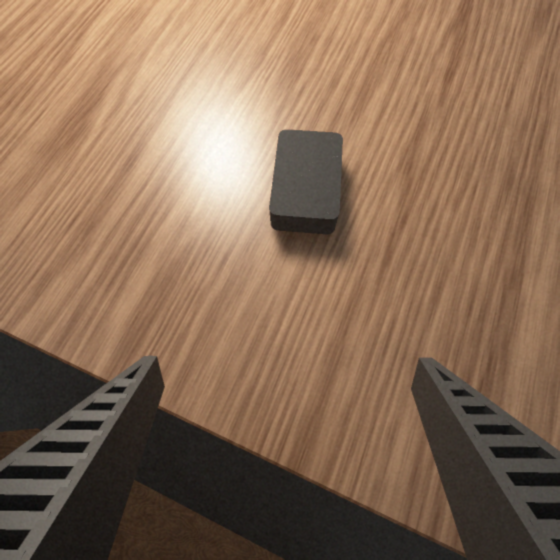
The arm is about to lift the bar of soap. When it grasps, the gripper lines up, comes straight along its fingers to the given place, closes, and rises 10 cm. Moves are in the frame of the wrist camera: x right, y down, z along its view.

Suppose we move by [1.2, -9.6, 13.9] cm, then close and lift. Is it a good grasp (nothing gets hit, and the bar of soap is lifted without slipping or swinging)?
Yes
